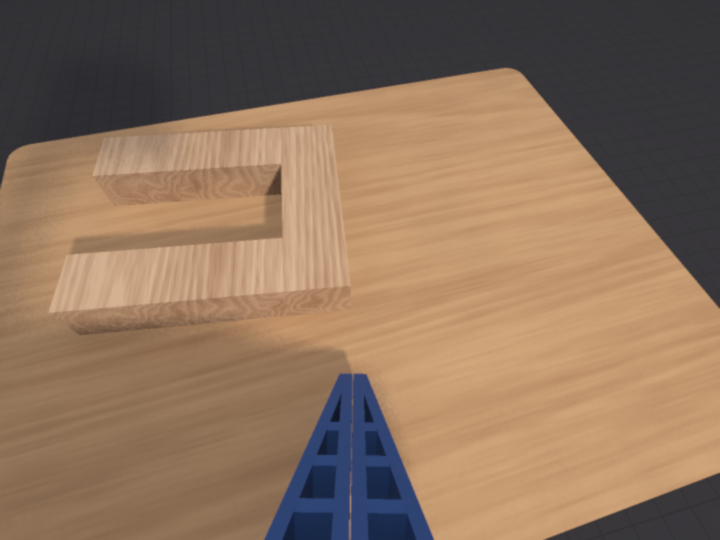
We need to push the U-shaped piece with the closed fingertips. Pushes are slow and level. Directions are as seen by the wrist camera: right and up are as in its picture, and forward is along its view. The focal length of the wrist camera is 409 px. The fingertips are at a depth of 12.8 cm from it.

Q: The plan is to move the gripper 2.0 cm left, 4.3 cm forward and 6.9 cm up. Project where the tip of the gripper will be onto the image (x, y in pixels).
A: (305, 192)

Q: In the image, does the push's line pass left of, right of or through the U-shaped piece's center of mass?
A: Right of it

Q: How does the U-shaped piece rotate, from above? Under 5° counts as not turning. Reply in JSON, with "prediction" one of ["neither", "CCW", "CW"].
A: {"prediction": "CCW"}
